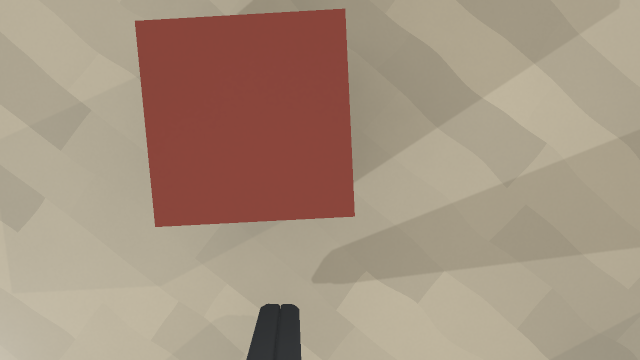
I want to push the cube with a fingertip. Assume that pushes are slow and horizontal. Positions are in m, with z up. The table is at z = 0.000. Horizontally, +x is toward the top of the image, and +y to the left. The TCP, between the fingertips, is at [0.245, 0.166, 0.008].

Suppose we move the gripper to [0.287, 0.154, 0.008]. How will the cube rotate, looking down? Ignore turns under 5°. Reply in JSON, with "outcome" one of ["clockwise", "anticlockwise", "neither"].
{"outcome": "anticlockwise"}

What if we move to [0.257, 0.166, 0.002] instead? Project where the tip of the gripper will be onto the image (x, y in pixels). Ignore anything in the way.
[282, 257]

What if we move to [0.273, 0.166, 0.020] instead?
[274, 213]
